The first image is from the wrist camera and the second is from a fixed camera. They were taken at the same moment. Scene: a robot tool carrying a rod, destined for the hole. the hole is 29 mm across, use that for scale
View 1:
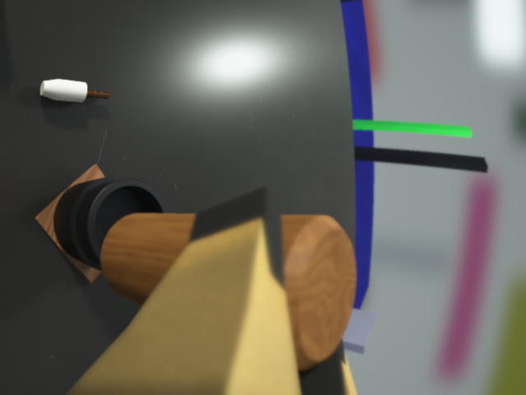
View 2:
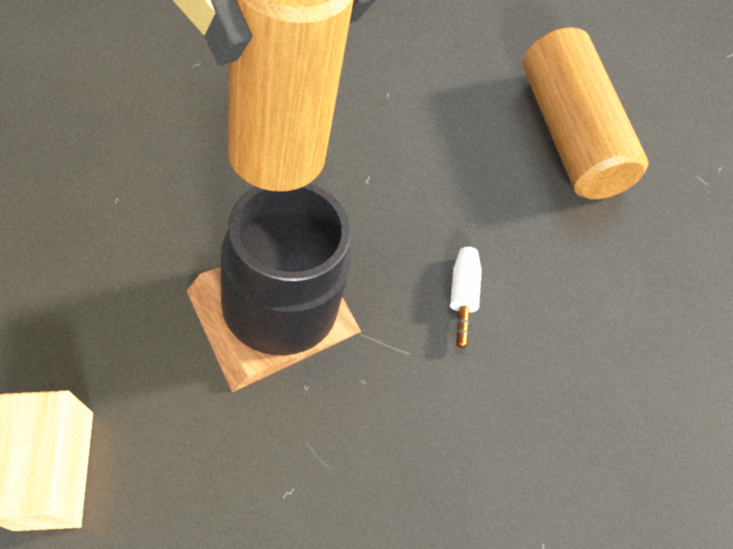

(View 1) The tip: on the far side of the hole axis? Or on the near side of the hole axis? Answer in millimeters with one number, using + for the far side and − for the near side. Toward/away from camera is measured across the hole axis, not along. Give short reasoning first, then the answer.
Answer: View 1: tip at [137, 256], hole at [132, 226]
View 2: tip at [276, 156], hole at [290, 227]
Let g be the gap along the axis, d the offset away from view 1's camera, and s the offset downward in view 1
s ≈ 9.1 mm
In view 1 it looks 2.3 mm out along the axis: 0.47 g + 0.88 d - 0.08 s = 2.3
In view 2 it looks 18.0 mm out along the axis: 0.56 g - 0.77 d + 0.31 s = 18.0
Solving: g = 18.4 mm, d = -6.4 mm
=> -6.4
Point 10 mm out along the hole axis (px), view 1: [146, 228]
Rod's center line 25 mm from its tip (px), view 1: [191, 269]
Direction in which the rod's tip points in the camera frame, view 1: [-0.80, 0.03, 0.61]
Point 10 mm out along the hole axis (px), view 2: [293, 206]
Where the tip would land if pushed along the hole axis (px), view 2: [272, 197]
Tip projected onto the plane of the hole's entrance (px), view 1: [112, 249]
